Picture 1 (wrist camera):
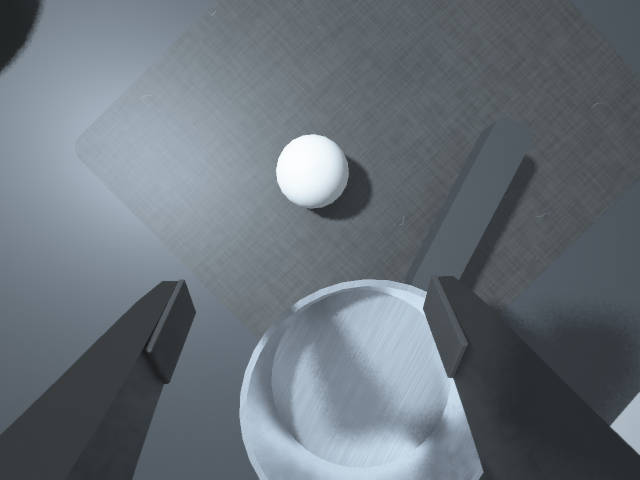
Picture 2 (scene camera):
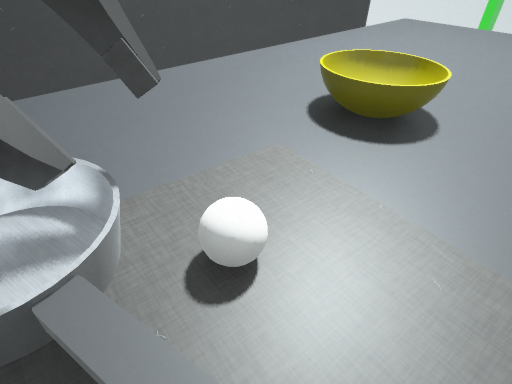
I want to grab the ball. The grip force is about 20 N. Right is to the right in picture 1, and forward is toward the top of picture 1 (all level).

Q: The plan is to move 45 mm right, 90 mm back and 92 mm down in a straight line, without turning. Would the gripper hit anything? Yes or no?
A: Yes
